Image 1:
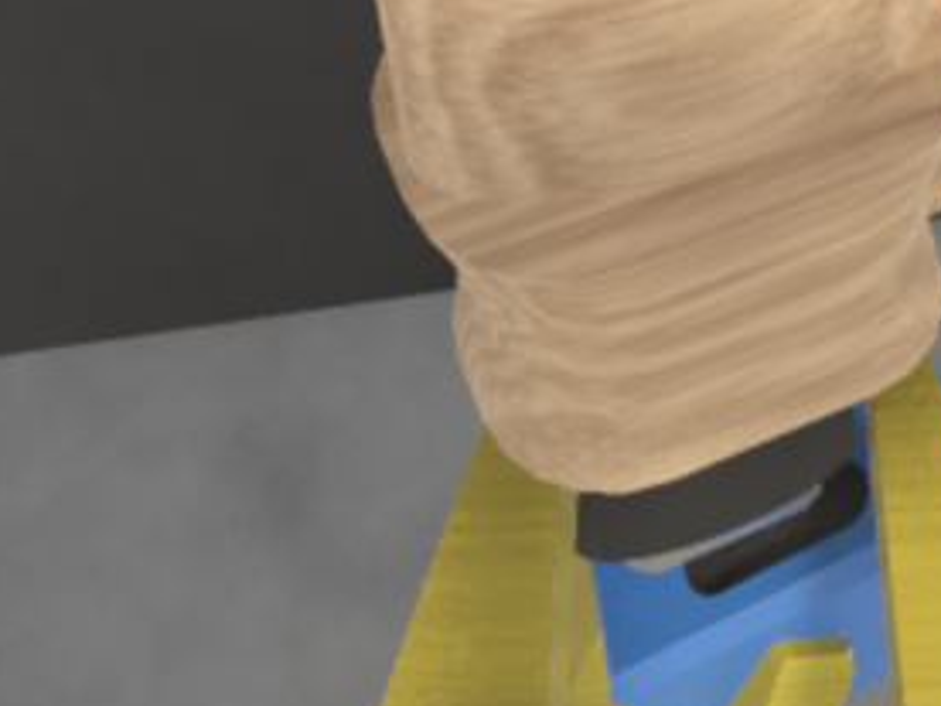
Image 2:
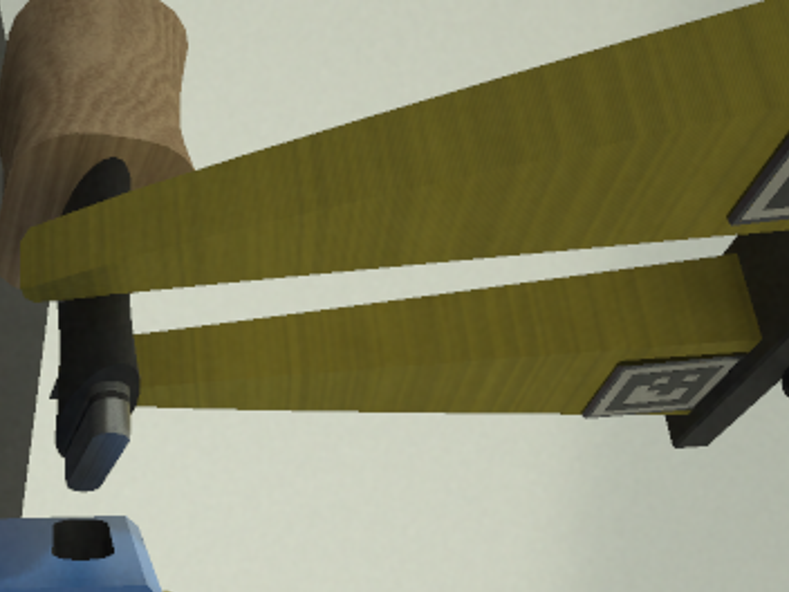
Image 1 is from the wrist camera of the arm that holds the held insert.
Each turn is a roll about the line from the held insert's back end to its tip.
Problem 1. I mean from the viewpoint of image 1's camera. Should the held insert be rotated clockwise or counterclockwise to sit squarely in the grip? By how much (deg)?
Clockwise, 23°
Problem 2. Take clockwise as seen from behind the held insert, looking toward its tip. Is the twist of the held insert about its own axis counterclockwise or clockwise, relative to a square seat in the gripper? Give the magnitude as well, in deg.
Counterclockwise, 23°
